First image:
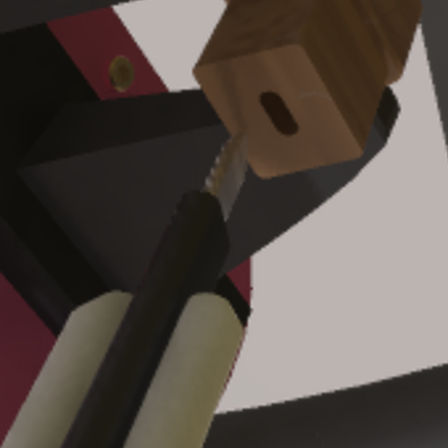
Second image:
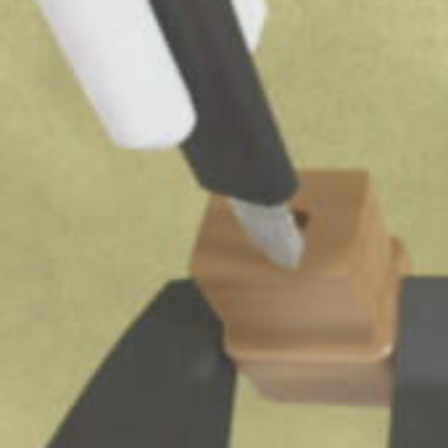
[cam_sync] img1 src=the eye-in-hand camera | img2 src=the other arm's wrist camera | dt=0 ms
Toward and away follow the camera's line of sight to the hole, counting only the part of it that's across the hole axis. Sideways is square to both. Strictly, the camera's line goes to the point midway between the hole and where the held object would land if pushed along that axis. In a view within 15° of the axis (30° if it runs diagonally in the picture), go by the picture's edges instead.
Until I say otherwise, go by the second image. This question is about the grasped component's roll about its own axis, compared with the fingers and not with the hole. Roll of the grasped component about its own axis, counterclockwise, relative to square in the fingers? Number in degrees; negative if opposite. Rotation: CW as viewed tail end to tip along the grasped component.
0

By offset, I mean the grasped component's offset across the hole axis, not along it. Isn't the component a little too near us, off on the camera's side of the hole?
Yes

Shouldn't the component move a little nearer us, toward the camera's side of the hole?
No

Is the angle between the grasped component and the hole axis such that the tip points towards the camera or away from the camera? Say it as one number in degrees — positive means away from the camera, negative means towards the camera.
0

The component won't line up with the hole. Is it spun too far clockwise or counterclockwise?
It's spun 17° too far clockwise.

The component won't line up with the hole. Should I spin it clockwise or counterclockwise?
Spin it 17° counterclockwise.
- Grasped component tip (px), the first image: (244, 138)
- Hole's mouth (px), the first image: (279, 113)
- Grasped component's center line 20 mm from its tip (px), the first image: (169, 304)
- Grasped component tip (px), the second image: (286, 263)
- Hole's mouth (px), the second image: (278, 220)
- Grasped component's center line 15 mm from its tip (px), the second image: (230, 145)
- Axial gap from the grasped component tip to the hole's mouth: 0.2 mm
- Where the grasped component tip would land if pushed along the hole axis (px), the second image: (287, 264)
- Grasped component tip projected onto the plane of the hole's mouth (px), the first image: (244, 136)

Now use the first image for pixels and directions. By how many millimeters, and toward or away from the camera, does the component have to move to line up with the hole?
4.6 mm toward the camera.
